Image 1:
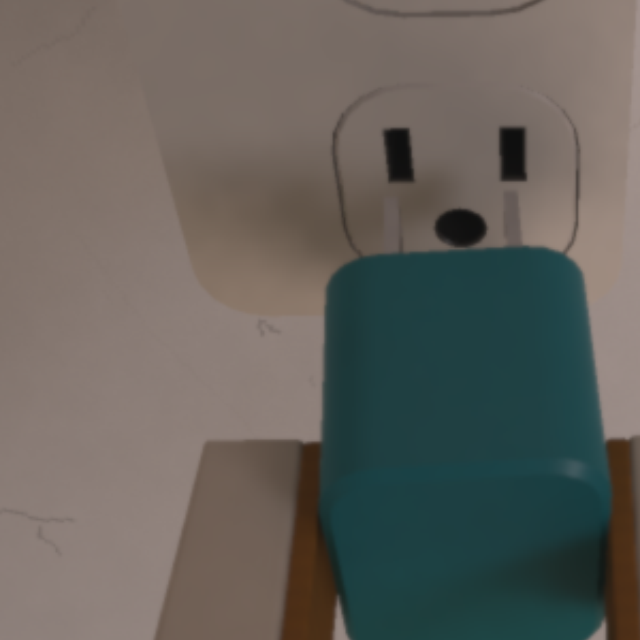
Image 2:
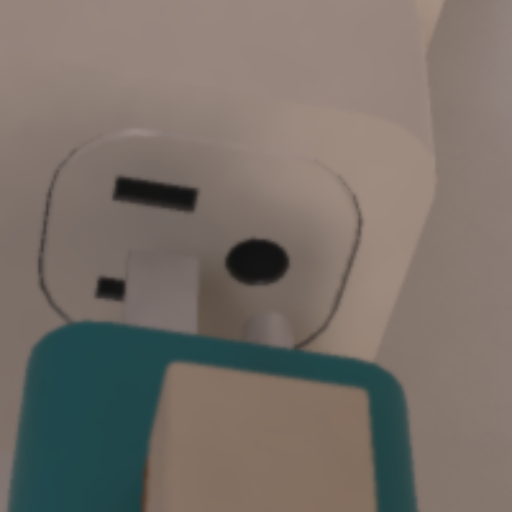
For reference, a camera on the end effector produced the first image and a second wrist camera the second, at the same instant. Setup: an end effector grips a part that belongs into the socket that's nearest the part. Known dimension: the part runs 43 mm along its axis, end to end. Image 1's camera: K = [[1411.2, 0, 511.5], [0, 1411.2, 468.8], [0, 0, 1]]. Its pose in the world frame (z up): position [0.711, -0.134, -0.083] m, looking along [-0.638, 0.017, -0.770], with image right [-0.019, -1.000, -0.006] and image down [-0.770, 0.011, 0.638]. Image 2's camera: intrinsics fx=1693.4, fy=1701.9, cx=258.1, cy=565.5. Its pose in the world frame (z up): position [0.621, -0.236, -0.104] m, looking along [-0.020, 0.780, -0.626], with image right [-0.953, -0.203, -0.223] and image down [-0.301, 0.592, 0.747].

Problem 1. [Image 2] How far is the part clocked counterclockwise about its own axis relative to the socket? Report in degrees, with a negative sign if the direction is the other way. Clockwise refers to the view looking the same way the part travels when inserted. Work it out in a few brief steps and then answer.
Across its leading end, its midline runs from (119, 305) to (290, 331)
Matched to the socket, that would run from (119, 305) to (290, 331)
So it's rolled about 0°
Answer: 0
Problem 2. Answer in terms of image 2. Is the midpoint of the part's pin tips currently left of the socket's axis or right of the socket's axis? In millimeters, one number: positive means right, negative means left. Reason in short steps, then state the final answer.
Leading end at (205, 318), socket at (197, 253)
Gap along the axis ≈ 8.4 mm
Pushed straight in, it lands at (207, 256)
Its miss has a component of 9.7 px right
Scale that way ≈ 10.35 px/mm
Offset = 9.7 / 10.35 = 0.9 mm
Answer: +0.9
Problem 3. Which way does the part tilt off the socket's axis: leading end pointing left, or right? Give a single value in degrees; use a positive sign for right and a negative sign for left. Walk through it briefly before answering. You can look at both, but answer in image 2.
Leading end at (205, 318)
10 mm back along its center line: (204, 392)
If it were straight, that would be at (203, 397)
The difference has a component of 1.3 px right
At about 11.1 px/mm, that's 1.3 / 11.1 = 0.1 mm
Its tail end leans asin(0.1 / 10) = 1° that way, so its leading end points left
Answer: -1
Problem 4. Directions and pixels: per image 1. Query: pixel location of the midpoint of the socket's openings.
(458, 190)
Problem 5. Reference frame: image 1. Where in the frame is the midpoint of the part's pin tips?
(454, 248)
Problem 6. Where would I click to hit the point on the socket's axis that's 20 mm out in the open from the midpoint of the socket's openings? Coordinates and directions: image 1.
(453, 318)
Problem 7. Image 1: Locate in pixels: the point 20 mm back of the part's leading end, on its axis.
(461, 384)
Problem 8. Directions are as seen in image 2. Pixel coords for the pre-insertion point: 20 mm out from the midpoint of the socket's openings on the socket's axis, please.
(192, 407)
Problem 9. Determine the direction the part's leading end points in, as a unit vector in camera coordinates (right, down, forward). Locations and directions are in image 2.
[-0.01, -0.76, 0.65]
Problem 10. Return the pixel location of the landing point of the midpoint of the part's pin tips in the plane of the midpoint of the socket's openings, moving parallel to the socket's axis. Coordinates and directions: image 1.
(456, 196)
